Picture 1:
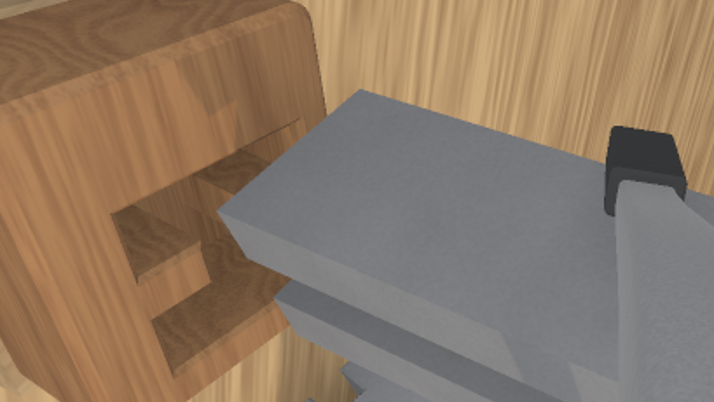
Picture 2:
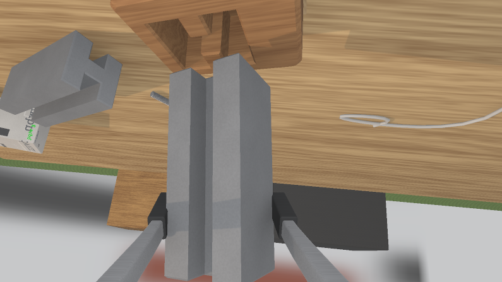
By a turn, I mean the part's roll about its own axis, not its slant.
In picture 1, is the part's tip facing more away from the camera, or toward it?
Away
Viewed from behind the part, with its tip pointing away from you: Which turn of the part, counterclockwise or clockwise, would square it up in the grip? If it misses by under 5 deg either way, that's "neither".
Clockwise
